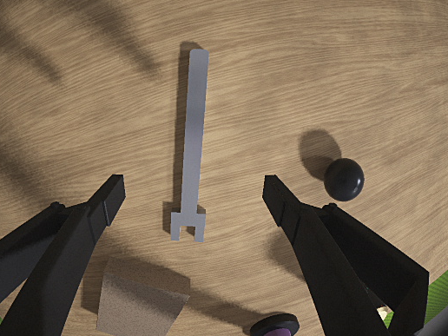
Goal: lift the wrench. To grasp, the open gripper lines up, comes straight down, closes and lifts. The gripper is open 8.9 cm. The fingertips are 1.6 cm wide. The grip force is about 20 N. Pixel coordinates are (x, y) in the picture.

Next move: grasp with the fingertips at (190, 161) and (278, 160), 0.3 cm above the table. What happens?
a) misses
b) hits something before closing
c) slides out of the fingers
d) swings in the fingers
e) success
b
